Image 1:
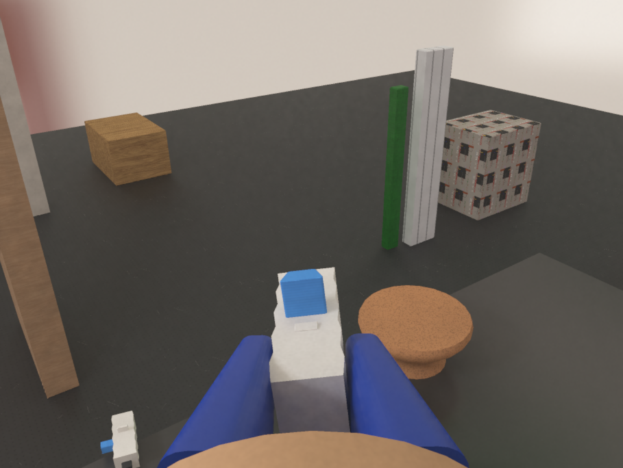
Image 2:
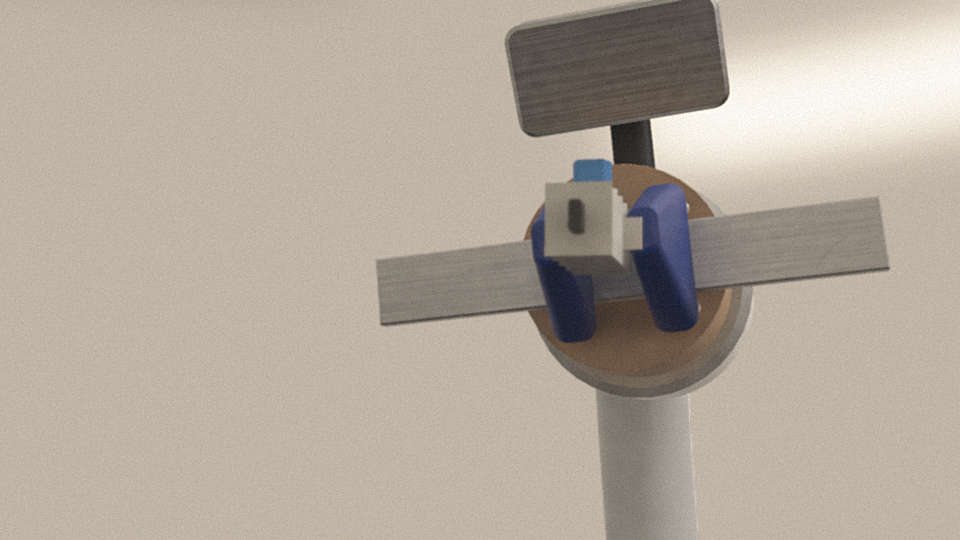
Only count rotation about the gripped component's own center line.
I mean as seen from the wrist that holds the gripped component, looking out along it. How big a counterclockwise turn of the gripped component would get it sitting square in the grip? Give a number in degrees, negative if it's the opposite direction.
-6

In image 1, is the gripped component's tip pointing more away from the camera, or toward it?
away

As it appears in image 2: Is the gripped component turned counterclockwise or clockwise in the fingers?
clockwise
